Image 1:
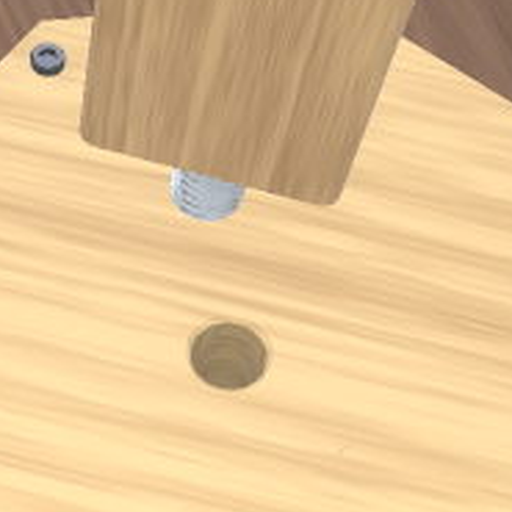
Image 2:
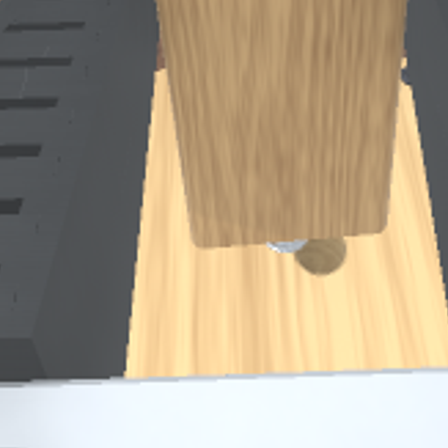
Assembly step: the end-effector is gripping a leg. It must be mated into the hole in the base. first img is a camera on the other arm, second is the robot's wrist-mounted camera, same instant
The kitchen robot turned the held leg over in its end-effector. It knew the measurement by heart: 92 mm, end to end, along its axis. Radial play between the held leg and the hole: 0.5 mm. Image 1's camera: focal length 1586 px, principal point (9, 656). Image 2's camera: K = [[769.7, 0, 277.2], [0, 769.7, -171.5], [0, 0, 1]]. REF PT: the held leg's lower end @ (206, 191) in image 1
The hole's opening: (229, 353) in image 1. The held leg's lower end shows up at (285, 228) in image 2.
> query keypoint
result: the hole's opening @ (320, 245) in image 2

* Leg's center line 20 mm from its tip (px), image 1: (231, 89)
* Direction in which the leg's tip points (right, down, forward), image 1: [-0.04, 0.34, 0.94]
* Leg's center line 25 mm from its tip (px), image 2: (282, 146)
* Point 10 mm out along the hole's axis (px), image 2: (320, 221)
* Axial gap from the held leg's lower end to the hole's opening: 24.1 mm
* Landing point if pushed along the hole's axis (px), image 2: (288, 290)
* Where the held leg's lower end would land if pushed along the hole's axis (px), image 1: (186, 294)

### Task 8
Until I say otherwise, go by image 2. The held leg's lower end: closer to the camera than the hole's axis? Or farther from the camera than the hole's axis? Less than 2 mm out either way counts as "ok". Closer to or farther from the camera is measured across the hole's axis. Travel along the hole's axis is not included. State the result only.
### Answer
Closer

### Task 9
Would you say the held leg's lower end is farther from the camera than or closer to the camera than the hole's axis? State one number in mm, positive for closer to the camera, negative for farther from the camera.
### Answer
9.0

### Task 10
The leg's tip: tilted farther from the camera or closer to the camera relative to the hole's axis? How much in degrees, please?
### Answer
2° closer

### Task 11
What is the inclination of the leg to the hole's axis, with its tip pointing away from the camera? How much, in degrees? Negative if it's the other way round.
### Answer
-2

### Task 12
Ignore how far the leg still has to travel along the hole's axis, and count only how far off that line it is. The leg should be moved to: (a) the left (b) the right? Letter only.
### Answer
b

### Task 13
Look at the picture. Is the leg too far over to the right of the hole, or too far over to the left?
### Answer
left

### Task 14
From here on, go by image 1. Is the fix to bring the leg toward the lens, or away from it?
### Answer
Toward the lens, 8.1 mm.
